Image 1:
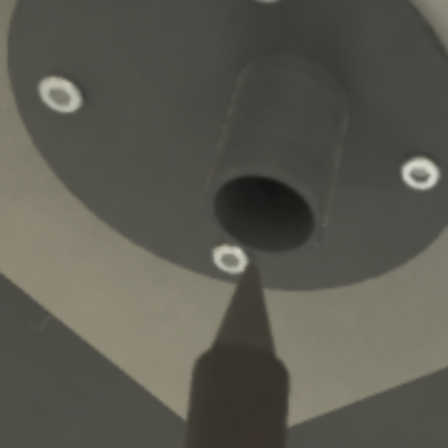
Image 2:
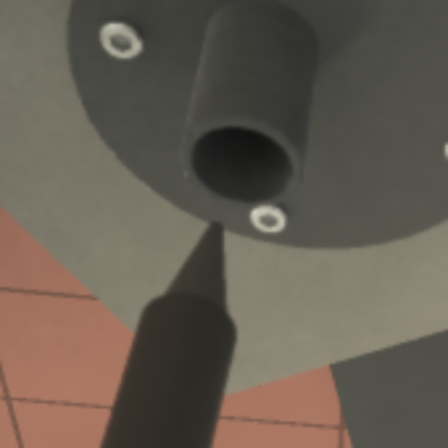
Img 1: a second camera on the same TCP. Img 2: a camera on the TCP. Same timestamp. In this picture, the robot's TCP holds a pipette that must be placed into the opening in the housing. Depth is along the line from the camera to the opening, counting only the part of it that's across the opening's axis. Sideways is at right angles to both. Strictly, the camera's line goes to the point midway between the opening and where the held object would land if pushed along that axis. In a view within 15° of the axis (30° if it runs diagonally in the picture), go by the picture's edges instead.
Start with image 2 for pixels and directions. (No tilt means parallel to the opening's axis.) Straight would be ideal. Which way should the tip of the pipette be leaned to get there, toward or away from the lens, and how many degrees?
Toward the lens, 6°
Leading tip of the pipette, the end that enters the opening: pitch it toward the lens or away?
Toward the lens
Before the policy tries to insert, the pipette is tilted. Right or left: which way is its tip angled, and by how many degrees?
Right, 3 degrees
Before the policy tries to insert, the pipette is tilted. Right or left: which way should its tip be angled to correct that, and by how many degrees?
Left, 3 degrees
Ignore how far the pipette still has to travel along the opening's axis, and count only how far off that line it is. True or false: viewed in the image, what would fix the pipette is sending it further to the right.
True
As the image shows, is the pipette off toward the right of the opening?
No
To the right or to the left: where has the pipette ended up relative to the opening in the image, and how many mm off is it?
To the left, 1.8 mm
